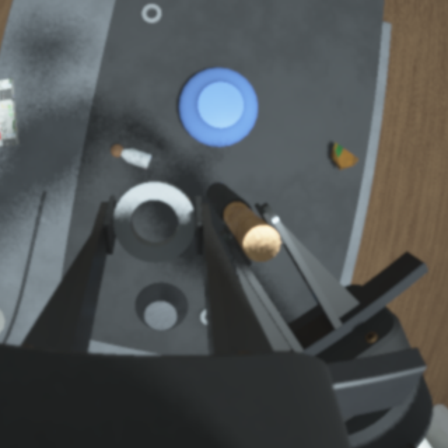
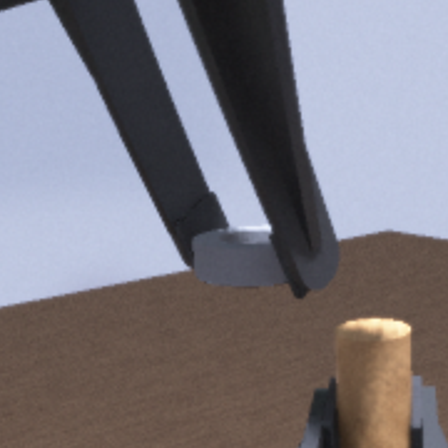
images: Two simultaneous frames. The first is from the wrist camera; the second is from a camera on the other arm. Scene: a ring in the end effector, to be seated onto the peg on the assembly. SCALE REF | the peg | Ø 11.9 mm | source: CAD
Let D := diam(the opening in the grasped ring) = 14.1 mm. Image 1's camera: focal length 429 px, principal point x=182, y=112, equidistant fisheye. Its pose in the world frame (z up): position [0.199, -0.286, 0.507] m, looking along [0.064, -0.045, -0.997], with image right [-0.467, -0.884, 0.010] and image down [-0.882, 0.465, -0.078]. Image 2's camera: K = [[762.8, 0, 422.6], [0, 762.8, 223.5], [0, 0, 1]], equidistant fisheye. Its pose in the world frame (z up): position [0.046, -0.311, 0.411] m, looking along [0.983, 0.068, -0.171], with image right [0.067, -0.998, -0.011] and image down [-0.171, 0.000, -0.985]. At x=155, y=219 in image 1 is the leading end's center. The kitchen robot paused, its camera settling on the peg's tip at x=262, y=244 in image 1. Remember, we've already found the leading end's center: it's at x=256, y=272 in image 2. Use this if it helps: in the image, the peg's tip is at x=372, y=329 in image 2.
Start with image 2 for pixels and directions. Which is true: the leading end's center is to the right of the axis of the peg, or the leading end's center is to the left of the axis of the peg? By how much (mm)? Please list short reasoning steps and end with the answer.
Leading end at x=256, y=272, peg at x=372, y=329
Gap along the axis ≈ 3.6 mm
Pushed straight on, it lands at x=257, y=290
Its miss has a component of 111.8 px to the left
Scale that way ≈ 5.75 px/mm
Offset = 111.8 / 5.75 = 19.4 mm
=> 19.4 mm left

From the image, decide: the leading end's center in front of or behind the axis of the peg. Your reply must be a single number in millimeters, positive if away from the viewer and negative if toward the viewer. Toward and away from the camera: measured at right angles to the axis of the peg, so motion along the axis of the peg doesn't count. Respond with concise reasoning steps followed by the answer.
Image 2: leading end at x=256, y=272, peg at x=372, y=329
Image 1: leading end at x=155, y=219, peg at x=262, y=244
Let g be the gap along the axis, d the offset away from image 2's camera, and s the offset to the right in image 2
s ≈ -19.4 mm
In image 2 it looks 11.3 mm out along the axis: 0.96 g + 0.29 d + 0.03 s = 11.3
In image 1 it looks -26.3 mm out along the axis: 0.29 g - 0.96 d = -26.3
Solving: g = 3.8 mm, d = 28.5 mm
=> 28.5
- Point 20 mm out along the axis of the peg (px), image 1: x=275, y=259
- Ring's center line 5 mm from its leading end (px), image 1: x=154, y=222
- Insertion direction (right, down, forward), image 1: [-0.01, 0.09, 1.00]
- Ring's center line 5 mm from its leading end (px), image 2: x=255, y=246
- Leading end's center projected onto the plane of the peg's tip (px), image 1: x=156, y=217
